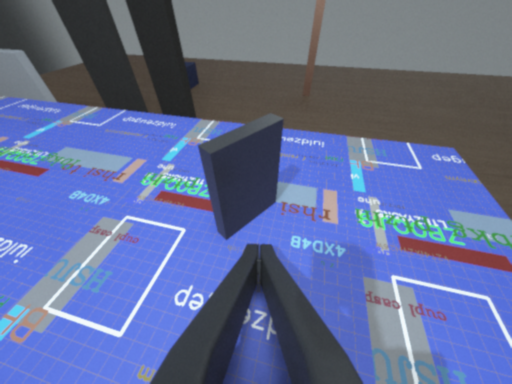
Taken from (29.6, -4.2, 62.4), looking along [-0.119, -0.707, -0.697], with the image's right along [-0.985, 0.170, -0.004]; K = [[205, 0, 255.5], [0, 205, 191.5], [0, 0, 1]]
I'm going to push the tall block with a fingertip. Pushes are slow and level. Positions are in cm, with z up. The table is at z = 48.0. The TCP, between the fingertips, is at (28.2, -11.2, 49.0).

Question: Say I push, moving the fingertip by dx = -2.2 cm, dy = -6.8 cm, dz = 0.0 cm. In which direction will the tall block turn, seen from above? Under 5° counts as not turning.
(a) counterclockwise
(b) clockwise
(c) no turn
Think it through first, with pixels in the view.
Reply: The push goes from (259, 257) to (268, 188).
In the view, it goes mostly up.
The center of mass is at (247, 181). Projected to the push's height, it's at (248, 209).
The push's line passes right of the center of mass.
Pushing up, right of the center of mass, turns it counterclockwise.
Answer: a

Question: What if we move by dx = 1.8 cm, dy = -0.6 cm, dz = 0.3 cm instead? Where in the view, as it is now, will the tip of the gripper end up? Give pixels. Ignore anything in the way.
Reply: (233, 251)

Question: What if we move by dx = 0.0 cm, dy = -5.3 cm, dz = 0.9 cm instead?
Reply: (248, 196)
